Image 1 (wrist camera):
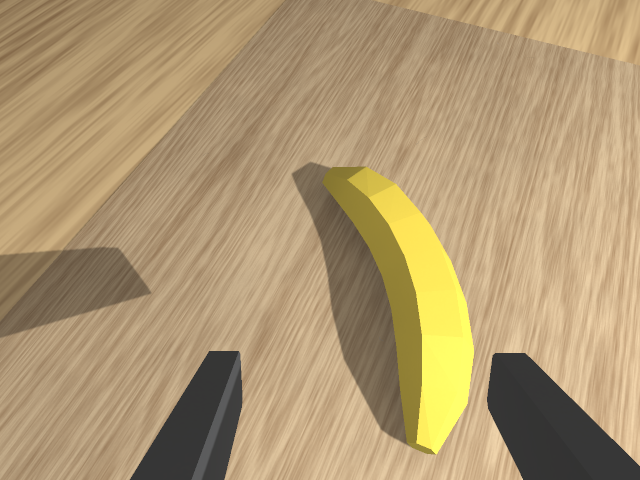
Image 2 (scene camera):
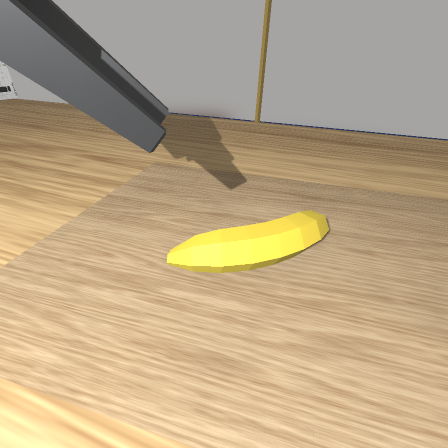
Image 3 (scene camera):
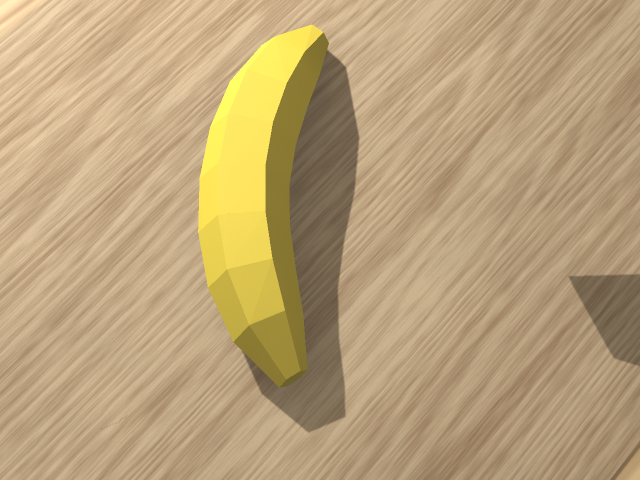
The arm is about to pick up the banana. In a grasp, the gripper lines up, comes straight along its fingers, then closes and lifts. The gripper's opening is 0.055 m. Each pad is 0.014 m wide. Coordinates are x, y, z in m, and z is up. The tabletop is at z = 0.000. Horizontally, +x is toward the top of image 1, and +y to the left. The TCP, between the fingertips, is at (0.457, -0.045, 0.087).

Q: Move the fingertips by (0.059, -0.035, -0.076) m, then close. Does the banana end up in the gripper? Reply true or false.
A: true

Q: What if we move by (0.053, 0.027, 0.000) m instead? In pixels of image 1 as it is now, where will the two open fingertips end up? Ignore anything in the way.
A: (163, 190) and (356, 191)

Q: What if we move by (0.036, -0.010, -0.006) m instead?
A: (291, 250) and (491, 251)
